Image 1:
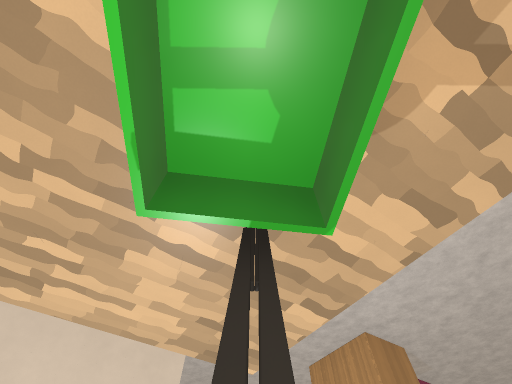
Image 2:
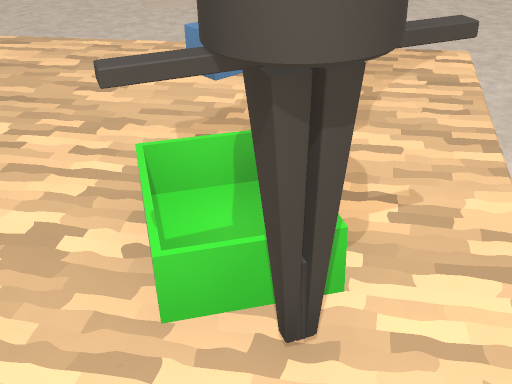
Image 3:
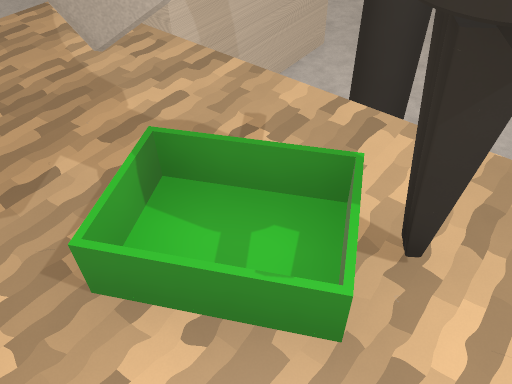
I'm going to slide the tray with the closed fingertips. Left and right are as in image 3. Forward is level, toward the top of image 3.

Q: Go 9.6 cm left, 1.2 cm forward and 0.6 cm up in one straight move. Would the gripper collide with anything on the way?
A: Yes
